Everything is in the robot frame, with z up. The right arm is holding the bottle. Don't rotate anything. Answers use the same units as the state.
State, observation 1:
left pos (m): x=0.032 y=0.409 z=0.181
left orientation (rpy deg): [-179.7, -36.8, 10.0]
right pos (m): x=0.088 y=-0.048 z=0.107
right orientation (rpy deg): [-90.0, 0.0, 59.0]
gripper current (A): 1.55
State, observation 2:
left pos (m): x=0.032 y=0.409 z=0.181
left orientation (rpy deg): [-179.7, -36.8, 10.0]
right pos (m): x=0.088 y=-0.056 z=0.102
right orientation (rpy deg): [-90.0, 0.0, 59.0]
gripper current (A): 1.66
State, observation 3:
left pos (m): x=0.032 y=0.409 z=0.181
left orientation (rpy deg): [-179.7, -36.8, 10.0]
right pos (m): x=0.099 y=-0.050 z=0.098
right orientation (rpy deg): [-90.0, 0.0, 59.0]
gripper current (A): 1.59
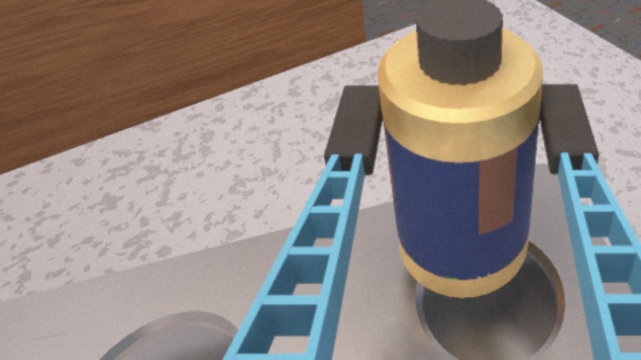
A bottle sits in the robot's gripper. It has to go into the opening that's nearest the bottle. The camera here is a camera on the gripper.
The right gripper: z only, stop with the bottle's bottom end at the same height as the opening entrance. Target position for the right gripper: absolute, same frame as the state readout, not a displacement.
x=0.099 y=-0.050 z=0.089
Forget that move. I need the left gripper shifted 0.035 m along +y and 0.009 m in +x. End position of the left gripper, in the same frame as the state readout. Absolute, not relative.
x=0.041 y=0.444 z=0.181
